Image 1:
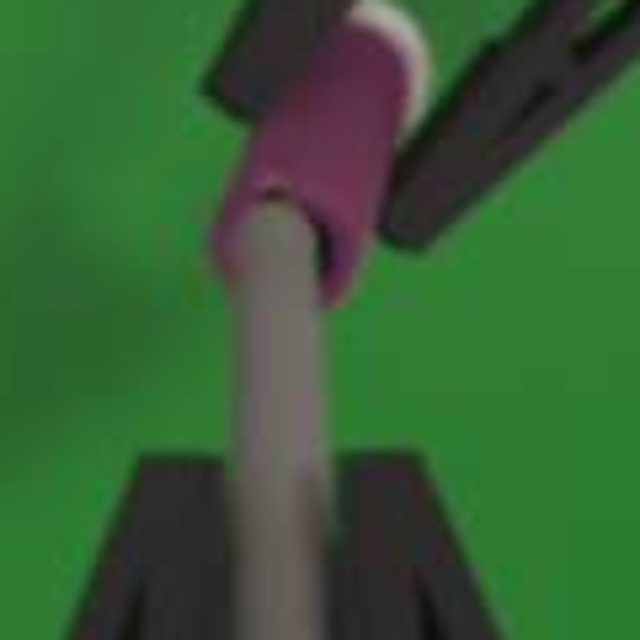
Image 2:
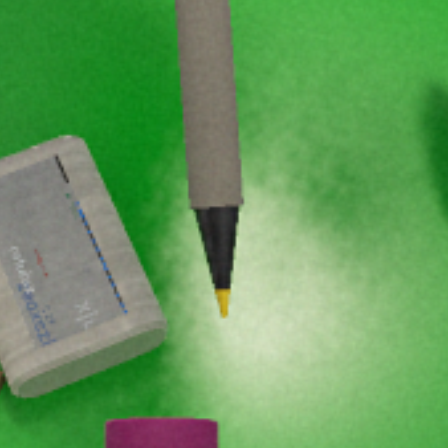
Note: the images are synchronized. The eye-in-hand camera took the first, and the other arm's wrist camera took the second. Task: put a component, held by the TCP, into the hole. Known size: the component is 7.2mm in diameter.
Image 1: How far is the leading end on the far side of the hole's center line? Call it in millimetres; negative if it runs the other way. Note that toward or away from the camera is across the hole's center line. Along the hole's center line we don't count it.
-14
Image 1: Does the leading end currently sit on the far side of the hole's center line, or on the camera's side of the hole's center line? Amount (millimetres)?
14 mm to the camera's side
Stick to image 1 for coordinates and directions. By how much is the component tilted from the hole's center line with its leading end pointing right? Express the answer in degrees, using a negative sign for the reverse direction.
-8
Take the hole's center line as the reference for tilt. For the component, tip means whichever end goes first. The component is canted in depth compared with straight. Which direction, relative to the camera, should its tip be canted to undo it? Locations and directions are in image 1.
Toward the camera
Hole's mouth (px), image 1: (282, 251)
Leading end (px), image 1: (271, 180)
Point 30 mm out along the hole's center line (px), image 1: (224, 413)
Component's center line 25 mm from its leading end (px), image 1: (273, 288)
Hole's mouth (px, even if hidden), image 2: (161, 420)
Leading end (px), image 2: (224, 317)
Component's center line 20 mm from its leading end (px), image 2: (213, 166)
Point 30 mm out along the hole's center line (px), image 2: (161, 209)
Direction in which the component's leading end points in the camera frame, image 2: [0.07, 1.00, 0.01]
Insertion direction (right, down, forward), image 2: [0.00, 0.98, -0.19]
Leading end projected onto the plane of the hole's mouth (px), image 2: (225, 415)
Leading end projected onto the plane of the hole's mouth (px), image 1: (294, 120)
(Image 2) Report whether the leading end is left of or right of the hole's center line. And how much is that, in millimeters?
9 mm right
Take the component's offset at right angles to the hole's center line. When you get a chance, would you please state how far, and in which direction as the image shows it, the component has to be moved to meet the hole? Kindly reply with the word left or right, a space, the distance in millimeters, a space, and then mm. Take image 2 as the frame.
left 9 mm
